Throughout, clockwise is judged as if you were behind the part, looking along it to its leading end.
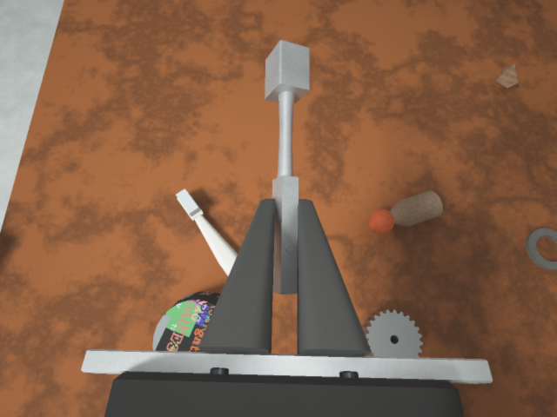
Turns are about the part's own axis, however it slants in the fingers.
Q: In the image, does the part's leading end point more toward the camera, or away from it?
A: away

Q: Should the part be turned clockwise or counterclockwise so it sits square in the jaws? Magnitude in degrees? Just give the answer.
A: counterclockwise, 25 deg
